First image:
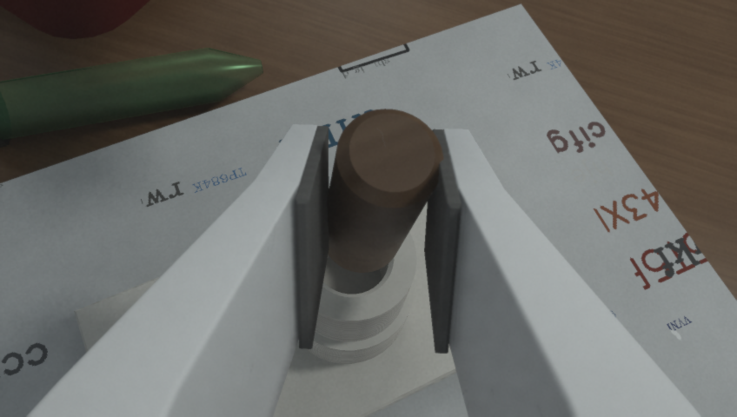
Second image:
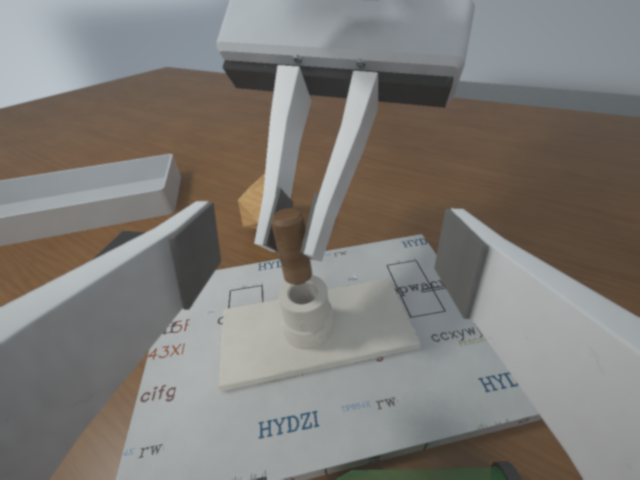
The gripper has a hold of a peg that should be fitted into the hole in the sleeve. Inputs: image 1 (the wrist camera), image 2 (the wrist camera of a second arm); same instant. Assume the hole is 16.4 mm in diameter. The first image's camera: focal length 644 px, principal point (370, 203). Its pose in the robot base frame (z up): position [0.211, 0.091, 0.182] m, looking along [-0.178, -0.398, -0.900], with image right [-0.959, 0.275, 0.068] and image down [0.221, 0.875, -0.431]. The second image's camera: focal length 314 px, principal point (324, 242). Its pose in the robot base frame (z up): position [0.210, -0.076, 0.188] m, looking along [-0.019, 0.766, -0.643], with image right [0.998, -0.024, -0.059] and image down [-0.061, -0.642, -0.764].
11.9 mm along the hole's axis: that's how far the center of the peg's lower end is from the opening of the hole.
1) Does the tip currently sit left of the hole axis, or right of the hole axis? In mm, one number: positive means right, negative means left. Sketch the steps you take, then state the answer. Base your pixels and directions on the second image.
Tip at (298, 277), hole at (302, 292)
Gap along the axis ≈ 11.9 mm
Pushed straight in, it lands at (300, 291)
Its miss has a component of 1.9 px left
Scale that way ≈ 1.75 px/mm
Offset = 1.9 / 1.75 = 1.1 mm
So: -1.1

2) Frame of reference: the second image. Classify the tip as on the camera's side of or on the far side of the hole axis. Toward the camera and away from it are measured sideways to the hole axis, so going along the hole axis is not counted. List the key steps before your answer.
The second image: tip at (298, 277), hole at (302, 292)
The first image: tip at (360, 236), hole at (351, 256)
Let g be the gap along the axis, d the offset away from the second image's camera, and s the offset to the right in the second image
s ≈ -1.1 mm
In the second image it looks 8.4 mm out along the axis: 0.66 g + 0.75 d = 8.4
In the first image it looks 4.2 mm out along the axis: 0.36 g - 0.81 d - 0.47 s = 4.2
Solving: g = 11.9 mm, d = 0.7 mm
So: Far side

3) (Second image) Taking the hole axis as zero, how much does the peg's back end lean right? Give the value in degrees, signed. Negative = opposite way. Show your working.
Tip at (298, 277)
30 mm back along its center line: (289, 231)
If it were straight, that would be at (291, 234)
The difference has a component of 1.5 px left
At about 2.03 px/mm, that's 1.5 / 2.03 = 0.7 mm
Its back end leans asin(0.7 / 30) = 1° that way, so its tip points right
So: -1

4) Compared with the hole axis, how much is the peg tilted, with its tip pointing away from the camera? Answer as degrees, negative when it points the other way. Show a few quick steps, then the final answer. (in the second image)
If it were straight, the peg would be seen about 44° from end-on
It's seen about 50° from end-on
Its back end leans 50 - 44 = 6° away from the camera, so its tip points towards the camera
So: -6

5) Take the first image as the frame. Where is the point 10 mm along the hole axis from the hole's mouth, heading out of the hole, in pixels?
(353, 239)

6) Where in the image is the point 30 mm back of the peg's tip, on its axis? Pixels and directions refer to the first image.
(382, 178)

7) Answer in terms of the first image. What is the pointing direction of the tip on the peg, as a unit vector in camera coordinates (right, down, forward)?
[-0.13, 0.35, 0.93]

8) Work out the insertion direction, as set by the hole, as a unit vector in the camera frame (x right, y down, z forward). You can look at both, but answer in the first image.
[-0.07, 0.43, 0.90]

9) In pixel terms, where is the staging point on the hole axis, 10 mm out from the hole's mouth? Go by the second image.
(301, 280)

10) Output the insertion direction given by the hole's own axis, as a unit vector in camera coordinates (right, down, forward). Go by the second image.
[0.06, 0.76, 0.64]

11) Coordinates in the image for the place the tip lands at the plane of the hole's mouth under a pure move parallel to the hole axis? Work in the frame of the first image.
(357, 257)
